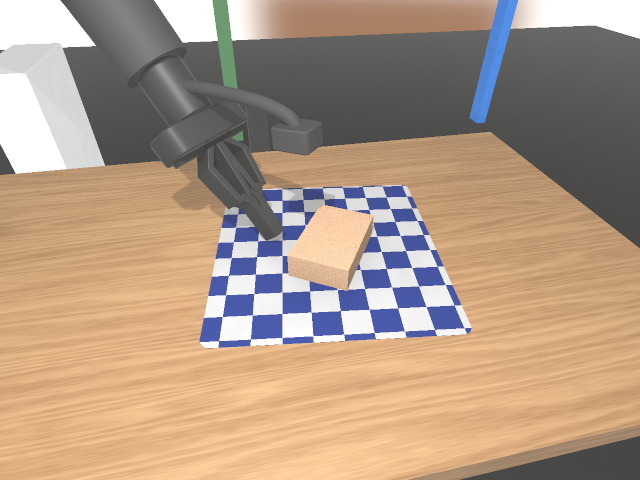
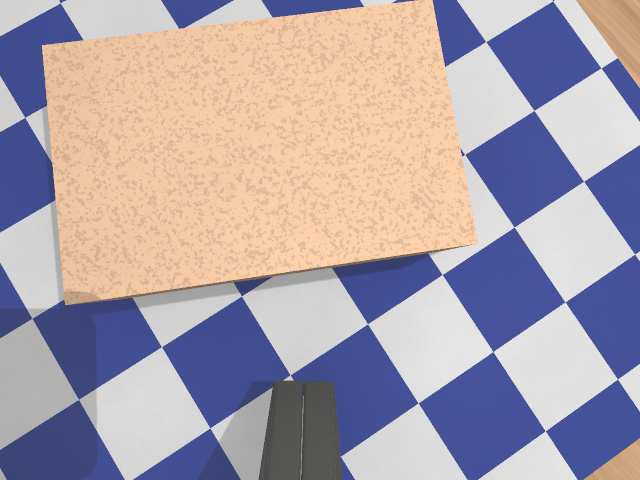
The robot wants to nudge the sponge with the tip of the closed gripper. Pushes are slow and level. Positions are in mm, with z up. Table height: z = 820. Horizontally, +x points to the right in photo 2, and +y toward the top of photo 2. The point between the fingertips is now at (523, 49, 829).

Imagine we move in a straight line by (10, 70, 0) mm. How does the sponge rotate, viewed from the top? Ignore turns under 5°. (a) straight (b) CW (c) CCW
c

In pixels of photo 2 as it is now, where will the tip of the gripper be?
(336, 175)

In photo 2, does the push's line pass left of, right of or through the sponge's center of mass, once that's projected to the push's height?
Right of it

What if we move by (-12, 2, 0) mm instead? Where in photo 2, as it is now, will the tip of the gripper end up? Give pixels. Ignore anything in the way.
(262, 398)

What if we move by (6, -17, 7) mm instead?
(323, 476)
